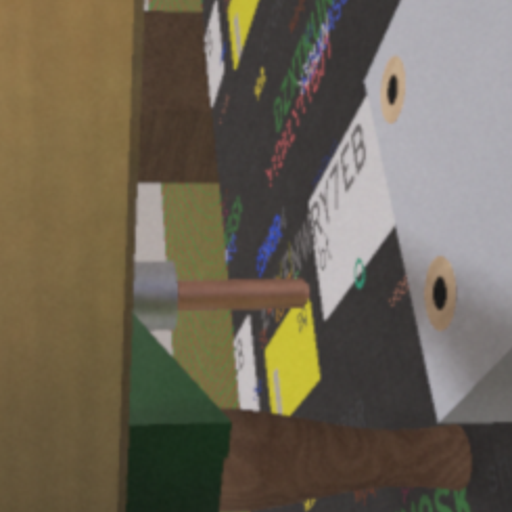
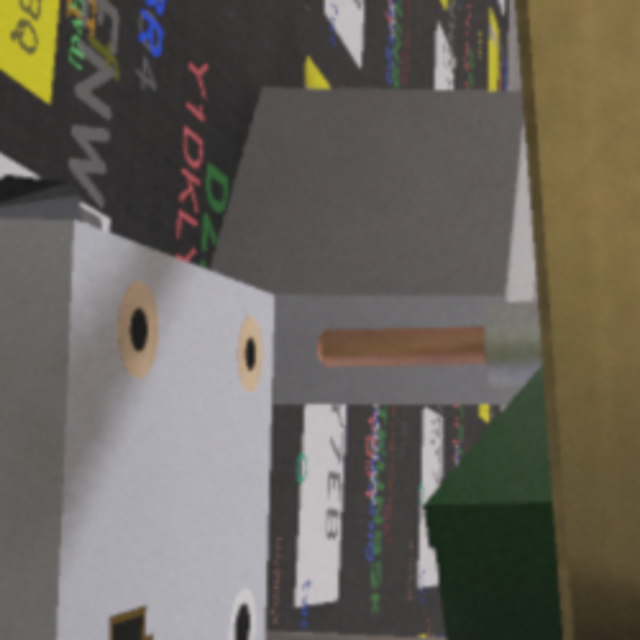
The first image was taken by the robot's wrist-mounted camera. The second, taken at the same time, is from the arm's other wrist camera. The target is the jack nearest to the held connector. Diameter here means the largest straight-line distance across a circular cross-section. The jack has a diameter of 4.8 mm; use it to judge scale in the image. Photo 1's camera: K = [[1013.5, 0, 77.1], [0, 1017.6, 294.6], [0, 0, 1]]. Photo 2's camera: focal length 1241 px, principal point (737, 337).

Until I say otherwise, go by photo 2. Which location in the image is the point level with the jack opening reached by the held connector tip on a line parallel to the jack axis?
(133, 348)
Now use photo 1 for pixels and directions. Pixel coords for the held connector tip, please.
(306, 293)
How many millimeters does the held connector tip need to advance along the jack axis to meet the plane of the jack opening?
19.3 mm
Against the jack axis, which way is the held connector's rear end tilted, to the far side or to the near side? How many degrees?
Far side, 1°
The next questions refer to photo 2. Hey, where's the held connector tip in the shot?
(320, 348)
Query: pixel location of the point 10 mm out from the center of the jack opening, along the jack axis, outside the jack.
(235, 330)
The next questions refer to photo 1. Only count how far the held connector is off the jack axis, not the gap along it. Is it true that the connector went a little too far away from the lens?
No
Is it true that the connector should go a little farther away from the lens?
Yes
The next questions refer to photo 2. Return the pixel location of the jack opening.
(138, 330)
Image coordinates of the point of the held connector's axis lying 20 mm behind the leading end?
(510, 344)
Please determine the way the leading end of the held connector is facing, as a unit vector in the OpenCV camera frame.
[-1.00, 0.02, -0.05]
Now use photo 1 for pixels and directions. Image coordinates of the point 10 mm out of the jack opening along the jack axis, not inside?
(368, 293)
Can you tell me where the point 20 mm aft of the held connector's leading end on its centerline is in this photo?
(157, 296)
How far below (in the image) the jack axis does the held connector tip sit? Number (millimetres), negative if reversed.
0.0
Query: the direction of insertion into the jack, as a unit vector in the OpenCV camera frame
[1.00, 0.00, 0.06]
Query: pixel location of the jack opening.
(440, 293)
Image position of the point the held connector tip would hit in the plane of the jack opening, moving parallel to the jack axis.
(447, 293)
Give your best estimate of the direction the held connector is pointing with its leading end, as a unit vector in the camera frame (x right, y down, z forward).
[1.00, -0.02, 0.05]
